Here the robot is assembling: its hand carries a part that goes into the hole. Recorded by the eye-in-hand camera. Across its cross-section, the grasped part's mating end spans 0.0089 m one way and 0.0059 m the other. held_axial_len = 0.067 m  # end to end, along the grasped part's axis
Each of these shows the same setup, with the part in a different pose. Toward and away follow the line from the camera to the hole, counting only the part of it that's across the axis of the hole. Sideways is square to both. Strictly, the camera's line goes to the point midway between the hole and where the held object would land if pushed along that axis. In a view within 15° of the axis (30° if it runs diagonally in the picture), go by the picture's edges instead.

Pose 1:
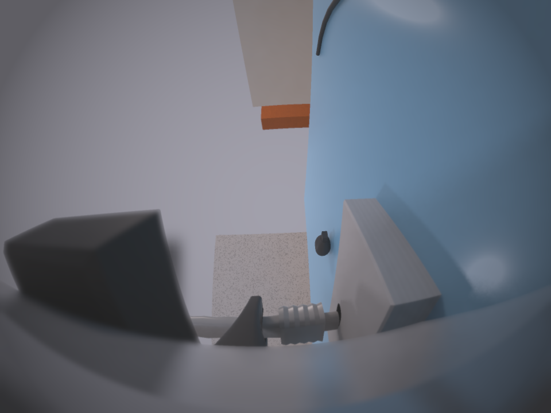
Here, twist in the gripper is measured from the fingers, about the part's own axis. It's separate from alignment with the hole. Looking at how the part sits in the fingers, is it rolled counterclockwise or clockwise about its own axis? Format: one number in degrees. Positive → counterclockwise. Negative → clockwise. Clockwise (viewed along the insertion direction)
-10
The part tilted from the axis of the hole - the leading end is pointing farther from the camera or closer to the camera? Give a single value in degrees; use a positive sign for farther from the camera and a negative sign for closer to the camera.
2
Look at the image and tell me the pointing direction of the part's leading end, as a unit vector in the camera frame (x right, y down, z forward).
[1.00, -0.07, 0.01]
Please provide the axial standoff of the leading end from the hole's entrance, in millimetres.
0 mm

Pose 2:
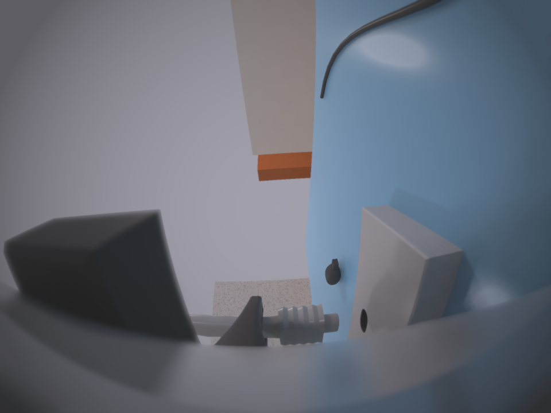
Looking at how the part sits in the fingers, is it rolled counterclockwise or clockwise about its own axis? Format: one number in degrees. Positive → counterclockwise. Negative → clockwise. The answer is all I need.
-10
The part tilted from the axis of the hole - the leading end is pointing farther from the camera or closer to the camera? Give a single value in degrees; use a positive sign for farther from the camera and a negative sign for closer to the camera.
0
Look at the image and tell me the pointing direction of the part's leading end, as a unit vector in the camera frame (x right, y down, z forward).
[1.00, -0.06, -0.03]
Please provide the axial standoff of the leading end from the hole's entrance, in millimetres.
11 mm

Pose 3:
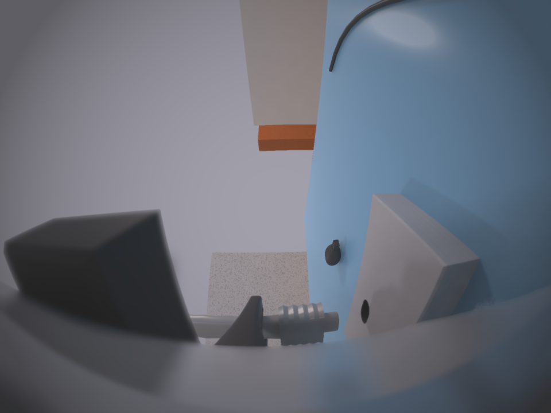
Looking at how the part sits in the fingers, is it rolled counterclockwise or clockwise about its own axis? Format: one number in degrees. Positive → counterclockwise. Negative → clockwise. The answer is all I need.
0
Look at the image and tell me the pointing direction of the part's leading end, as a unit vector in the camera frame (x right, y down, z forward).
[1.00, -0.07, 0.00]
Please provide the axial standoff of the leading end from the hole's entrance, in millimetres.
10 mm

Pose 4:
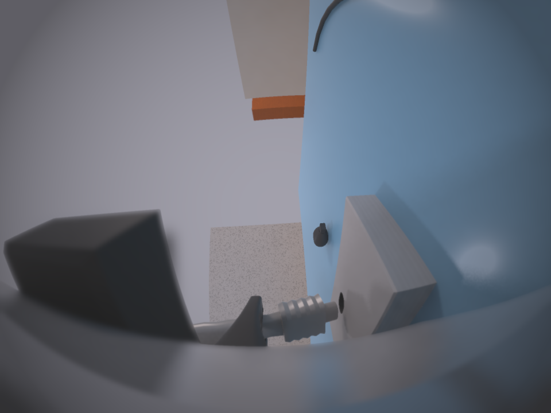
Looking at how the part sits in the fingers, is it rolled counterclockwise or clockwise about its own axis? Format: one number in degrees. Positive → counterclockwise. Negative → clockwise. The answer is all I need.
-1
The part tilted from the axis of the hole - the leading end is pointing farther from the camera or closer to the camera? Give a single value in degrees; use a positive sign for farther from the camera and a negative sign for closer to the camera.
6
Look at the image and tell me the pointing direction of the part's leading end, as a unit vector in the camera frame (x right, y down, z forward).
[0.98, -0.15, 0.14]
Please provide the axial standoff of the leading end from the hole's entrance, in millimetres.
3 mm

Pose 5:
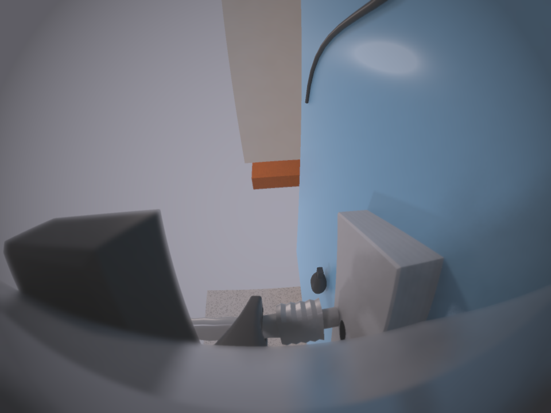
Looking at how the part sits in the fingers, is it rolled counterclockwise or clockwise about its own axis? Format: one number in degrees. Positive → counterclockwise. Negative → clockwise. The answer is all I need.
0
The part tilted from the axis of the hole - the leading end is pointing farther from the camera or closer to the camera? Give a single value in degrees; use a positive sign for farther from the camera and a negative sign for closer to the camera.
-5
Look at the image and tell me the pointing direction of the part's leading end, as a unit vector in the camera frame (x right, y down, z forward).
[0.99, -0.15, -0.04]
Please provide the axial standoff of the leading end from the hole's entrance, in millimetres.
1 mm

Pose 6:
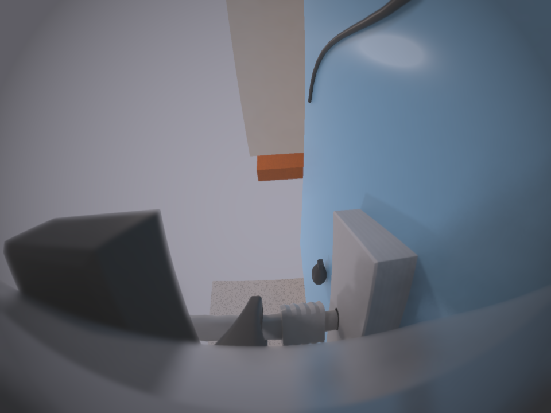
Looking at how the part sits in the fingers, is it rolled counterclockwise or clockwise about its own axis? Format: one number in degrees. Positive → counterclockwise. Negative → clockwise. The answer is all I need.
21
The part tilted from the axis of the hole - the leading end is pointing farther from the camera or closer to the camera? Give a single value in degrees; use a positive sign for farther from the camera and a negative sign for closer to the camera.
8
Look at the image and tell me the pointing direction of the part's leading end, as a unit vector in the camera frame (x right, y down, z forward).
[0.99, -0.02, 0.12]
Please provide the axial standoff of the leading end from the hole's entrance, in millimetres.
1 mm
